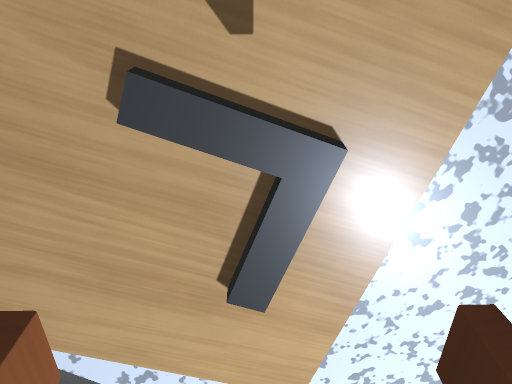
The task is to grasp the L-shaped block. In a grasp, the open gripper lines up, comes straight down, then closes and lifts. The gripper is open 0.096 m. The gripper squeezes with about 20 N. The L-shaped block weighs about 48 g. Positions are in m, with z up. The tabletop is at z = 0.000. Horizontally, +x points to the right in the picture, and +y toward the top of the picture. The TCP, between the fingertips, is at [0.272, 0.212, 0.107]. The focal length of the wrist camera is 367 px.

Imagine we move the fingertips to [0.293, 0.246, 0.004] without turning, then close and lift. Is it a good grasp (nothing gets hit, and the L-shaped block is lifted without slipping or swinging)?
No.

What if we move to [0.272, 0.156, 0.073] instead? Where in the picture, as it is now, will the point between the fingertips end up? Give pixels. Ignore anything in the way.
[250, 369]

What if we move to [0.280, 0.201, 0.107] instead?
[282, 371]

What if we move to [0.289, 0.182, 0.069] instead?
[296, 312]
